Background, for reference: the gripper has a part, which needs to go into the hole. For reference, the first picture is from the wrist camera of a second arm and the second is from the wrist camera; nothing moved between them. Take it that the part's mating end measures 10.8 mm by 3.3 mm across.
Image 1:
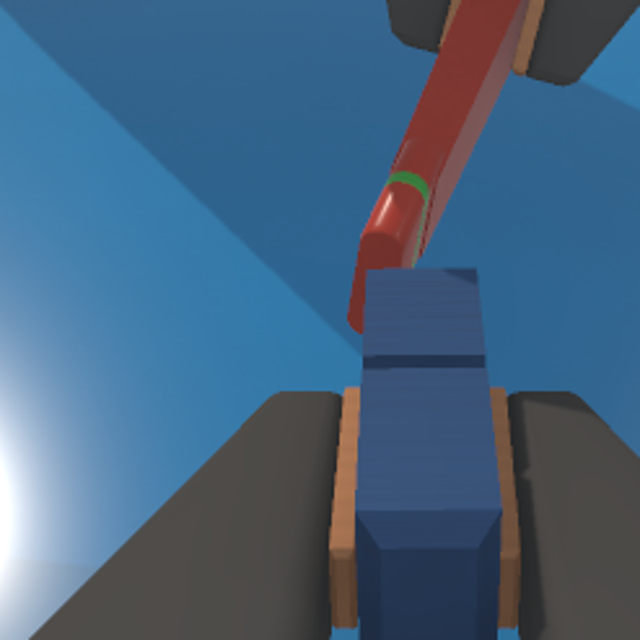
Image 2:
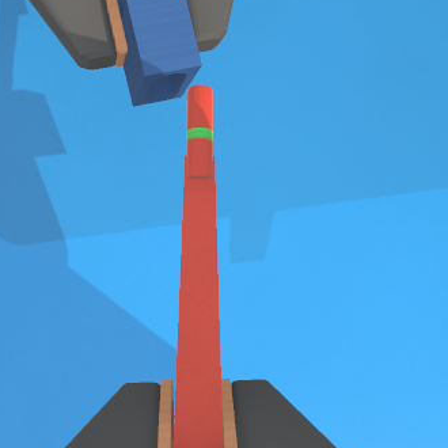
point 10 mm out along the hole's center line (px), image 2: x=181, y=158
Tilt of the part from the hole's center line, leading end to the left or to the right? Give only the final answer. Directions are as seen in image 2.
right
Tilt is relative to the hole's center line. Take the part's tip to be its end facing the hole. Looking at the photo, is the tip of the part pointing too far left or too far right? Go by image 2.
It's pointing too far right.
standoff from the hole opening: 4 mm
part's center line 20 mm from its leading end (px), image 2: x=199, y=250
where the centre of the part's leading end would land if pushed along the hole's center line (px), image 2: x=193, y=74
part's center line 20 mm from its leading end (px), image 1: x=441, y=135
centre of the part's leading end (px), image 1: x=374, y=286
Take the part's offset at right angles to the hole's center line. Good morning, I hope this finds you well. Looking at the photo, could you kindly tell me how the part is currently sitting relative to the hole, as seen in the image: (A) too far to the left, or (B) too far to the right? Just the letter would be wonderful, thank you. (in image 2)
B
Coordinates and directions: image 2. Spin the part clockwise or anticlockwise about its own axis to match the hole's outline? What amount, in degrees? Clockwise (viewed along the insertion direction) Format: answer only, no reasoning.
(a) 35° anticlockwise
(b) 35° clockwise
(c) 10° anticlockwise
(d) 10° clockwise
d
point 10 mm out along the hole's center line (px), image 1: x=419, y=281
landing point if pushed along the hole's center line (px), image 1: x=372, y=314
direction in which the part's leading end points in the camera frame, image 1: [-0.25, 0.54, -0.80]
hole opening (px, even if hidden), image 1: x=421, y=358
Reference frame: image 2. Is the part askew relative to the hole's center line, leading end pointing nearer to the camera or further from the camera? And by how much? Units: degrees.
further, 12°
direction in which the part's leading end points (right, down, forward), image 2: [0.01, -0.99, 0.16]
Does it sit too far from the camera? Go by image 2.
No.
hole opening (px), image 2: x=164, y=87
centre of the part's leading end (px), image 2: x=199, y=101
